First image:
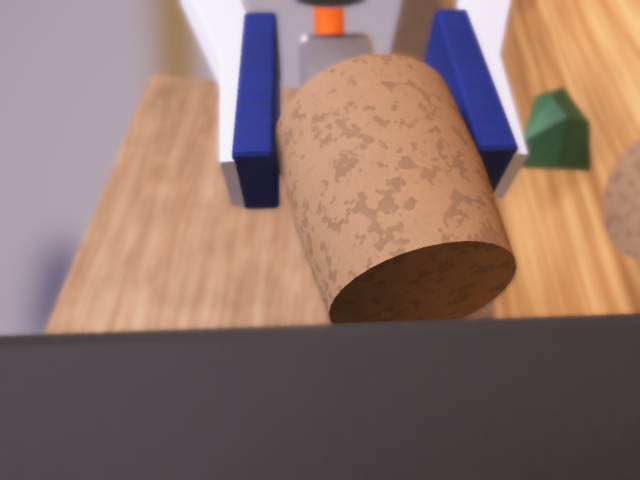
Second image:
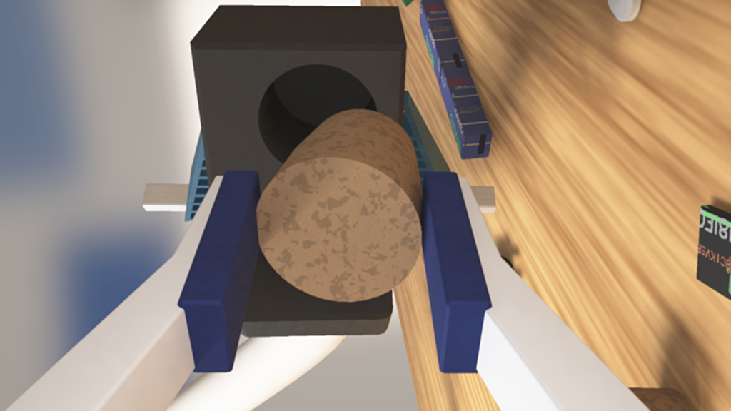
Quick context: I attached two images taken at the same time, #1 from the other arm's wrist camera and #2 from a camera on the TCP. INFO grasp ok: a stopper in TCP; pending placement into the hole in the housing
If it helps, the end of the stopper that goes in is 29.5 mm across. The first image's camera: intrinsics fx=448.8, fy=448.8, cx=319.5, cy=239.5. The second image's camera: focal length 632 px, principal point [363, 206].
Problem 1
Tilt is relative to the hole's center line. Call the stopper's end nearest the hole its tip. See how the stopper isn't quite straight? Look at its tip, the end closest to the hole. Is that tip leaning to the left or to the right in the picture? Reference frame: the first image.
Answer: Right
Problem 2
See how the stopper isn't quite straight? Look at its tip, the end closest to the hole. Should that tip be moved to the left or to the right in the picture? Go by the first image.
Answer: Left
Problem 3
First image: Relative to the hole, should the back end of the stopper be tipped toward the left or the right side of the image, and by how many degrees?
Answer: Toward the right side, 8 degrees
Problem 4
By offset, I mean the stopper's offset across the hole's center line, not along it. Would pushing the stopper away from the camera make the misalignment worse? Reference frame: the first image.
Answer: No
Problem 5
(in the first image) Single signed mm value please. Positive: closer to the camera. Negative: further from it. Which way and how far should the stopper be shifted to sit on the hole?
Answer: -1.2
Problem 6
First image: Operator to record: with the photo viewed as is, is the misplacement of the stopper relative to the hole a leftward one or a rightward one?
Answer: Rightward
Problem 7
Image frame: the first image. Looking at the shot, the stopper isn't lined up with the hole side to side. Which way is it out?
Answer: Right
